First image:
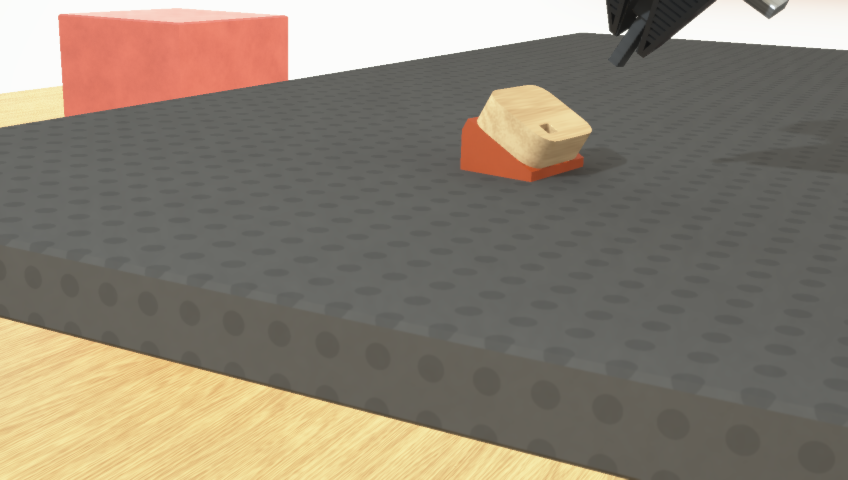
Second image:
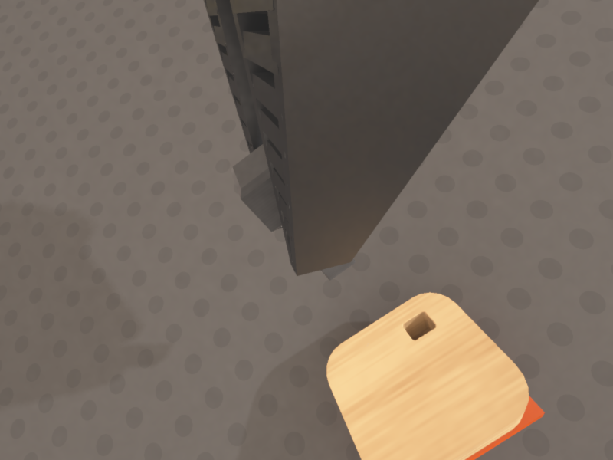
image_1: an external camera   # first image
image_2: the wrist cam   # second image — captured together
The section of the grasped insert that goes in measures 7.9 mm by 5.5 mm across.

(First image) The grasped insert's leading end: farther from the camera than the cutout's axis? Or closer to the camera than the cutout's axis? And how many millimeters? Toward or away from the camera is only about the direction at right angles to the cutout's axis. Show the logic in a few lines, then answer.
The first image: leading end at (615, 63), cutout at (548, 128)
The second image: leading end at (337, 264), cutout at (418, 325)
Let g be the gap along the axis, d the offset away from the first image's camera, and s the offset to the right in the first image
s ≈ 10.6 mm
In the first image it looks 39.4 mm out along the axis: 0.93 g + 0.38 d = 39.4
In the second image it looks -12.8 mm across the axis (right is positive): -0.78 d - 0.62 s = -12.8
Solving: g = 39.1 mm, d = 8.0 mm
=> Farther, 8.0 mm
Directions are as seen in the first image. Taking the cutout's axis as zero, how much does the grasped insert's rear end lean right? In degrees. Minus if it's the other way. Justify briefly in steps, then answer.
Leading end at (615, 63)
20 mm back along its center line: (641, 25)
If it were straight, that would be at (639, 24)
The difference has a component of 2.4 px right
At about 2.31 px/mm, that's 2.4 / 2.31 = 1.0 mm
Its rear end leans asin(1.0 / 20) = 3° that way, so its leading end points left
=> 3
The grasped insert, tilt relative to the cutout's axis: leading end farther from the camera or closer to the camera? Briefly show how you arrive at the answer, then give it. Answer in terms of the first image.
If it were straight, the grasped insert would be seen about 73° from end-on
It's seen about 76° from end-on
Its rear end leans 76 - 73 = 3° farther from the camera, so its leading end points closer to the camera
=> Closer
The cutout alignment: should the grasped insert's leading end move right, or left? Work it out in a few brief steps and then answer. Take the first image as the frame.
Leading end at (615, 63), cutout at (548, 128)
Gap along the axis ≈ 39.4 mm
Pushed straight in, it lands at (571, 134)
Its miss has a component of 23.0 px right
Scale that way ≈ 2.18 px/mm
Offset = 23.0 / 2.18 = 10.6 mm
=> Left
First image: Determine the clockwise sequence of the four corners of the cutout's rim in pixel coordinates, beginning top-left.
(538, 125), (548, 123), (558, 131), (549, 133)
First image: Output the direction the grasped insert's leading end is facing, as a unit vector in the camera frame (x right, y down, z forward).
[-0.48, 0.74, 0.47]
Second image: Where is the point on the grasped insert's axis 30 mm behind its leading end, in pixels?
(270, 178)
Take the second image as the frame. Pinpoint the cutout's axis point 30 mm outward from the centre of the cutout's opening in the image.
(400, 278)
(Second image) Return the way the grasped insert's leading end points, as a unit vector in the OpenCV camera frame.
[0.48, 0.59, 0.65]
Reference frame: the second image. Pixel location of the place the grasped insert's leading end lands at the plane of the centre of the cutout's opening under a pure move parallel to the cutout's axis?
(377, 326)
